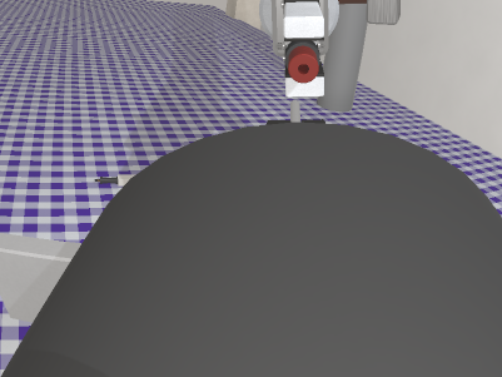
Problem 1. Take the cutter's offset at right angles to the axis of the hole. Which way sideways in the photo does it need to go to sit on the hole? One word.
right

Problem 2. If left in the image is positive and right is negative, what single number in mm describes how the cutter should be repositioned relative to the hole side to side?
-4.3 mm

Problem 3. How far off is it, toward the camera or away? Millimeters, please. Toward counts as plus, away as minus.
-5.6 mm

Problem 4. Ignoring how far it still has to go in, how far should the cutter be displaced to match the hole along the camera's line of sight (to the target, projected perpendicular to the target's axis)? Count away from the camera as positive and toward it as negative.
-5.6 mm

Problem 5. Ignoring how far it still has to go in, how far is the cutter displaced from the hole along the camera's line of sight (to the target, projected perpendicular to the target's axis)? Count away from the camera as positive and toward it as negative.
+5.6 mm
